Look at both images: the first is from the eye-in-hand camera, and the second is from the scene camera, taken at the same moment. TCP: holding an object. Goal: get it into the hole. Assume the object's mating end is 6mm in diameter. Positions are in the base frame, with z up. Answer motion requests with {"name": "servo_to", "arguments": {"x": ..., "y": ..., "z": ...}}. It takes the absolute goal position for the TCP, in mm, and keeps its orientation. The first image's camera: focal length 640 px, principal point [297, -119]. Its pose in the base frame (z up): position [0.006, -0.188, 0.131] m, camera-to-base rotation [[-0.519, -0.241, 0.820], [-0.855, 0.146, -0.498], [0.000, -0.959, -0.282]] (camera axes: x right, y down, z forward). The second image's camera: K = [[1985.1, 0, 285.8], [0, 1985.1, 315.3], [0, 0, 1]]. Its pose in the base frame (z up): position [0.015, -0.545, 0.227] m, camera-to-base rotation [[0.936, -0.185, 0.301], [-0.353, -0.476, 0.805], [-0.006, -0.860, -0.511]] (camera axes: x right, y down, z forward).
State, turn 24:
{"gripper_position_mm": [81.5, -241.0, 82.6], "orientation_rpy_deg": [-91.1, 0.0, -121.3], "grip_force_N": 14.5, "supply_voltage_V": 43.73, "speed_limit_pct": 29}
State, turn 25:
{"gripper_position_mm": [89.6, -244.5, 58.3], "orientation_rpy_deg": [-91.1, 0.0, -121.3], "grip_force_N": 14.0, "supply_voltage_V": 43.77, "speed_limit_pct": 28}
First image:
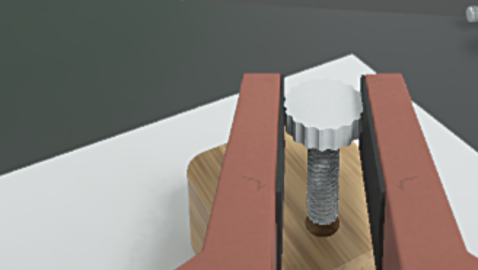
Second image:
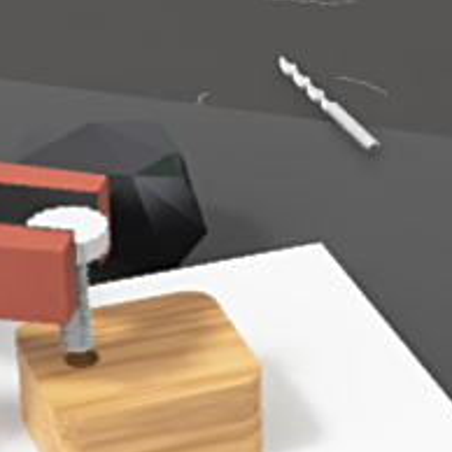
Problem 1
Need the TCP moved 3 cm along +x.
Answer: {"name": "servo_to", "arguments": {"x": 119.6, "y": -244.5, "z": 58.3}}
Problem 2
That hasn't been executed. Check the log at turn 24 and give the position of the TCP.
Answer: [81.5, -241.0, 82.6]
